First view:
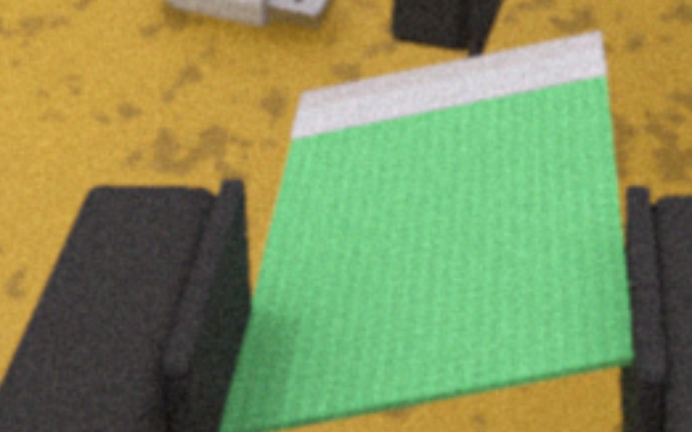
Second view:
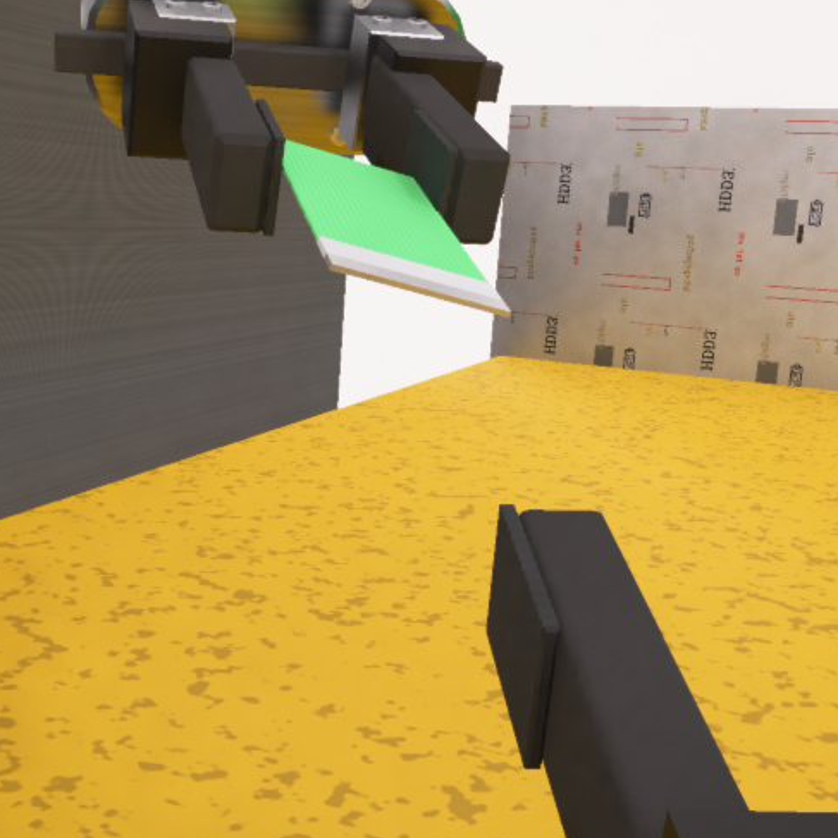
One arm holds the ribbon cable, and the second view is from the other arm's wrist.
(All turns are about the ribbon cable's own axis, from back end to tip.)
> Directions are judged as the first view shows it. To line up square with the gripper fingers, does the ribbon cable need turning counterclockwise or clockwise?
Clockwise
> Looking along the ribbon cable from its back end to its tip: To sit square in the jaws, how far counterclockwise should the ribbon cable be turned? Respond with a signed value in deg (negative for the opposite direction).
-13
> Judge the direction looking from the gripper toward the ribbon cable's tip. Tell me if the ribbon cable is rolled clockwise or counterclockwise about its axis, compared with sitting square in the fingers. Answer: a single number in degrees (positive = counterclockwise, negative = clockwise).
+13
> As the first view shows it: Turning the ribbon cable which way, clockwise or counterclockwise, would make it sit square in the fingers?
Clockwise
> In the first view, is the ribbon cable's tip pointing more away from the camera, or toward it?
Away
